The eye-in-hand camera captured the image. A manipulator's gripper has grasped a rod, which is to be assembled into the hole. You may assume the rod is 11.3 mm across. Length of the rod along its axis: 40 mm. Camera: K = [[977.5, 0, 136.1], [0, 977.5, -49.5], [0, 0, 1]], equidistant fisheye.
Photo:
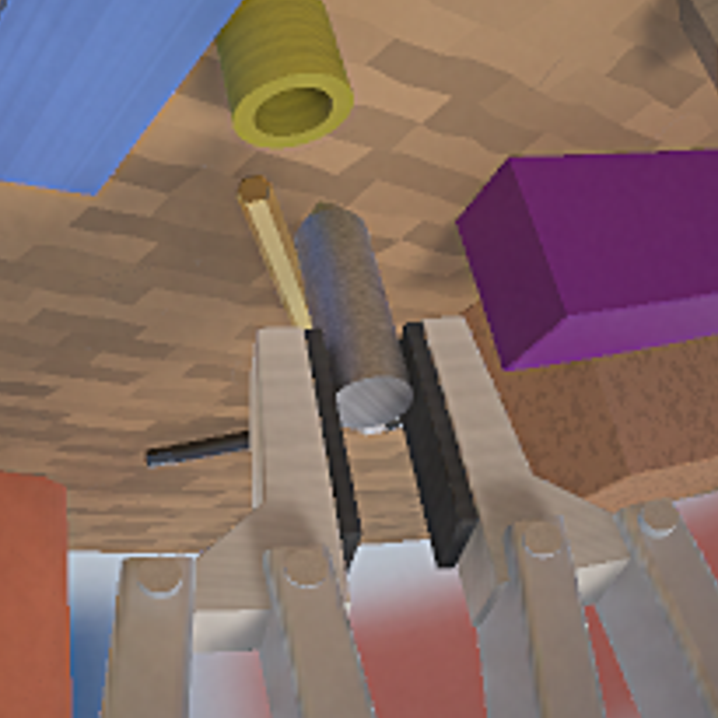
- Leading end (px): [323, 207]
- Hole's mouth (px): [293, 112]
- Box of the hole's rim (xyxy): [254, 87, 333, 136]
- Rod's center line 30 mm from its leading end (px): [358, 349]
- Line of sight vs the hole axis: 56°
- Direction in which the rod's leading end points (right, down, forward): [-0.01, -0.44, 0.90]
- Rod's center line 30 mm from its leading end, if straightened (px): [366, 380]
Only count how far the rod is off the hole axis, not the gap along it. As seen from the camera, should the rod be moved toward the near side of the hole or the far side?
near
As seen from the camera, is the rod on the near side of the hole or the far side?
far
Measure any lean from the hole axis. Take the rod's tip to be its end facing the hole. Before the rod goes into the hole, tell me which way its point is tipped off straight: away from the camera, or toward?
Away
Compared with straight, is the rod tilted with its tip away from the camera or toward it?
It's tilted with its tip away from the camera.
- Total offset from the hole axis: 5.2 mm
